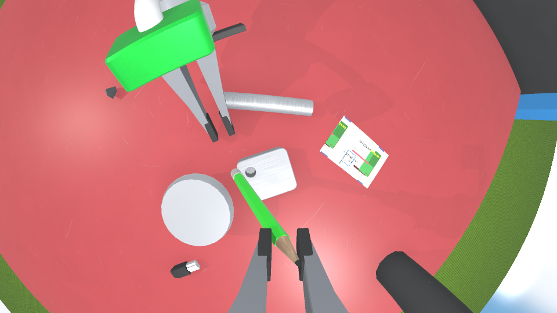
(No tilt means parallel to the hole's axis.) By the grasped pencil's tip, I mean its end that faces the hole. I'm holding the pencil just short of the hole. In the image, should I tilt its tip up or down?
Down
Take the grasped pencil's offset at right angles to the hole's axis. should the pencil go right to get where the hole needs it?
yes
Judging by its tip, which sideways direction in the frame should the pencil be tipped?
Right
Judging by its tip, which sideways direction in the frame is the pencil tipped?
Left
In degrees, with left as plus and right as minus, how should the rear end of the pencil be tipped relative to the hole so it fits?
+16°
